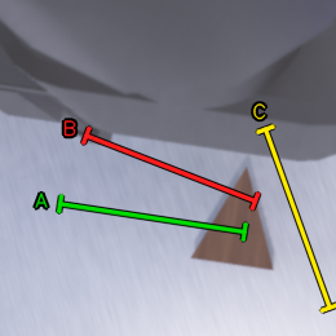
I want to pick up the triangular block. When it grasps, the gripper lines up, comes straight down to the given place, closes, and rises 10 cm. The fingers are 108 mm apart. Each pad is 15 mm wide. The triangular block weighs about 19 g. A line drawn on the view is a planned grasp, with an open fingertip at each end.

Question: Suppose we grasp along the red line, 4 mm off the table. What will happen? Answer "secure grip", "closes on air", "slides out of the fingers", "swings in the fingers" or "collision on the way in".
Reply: collision on the way in
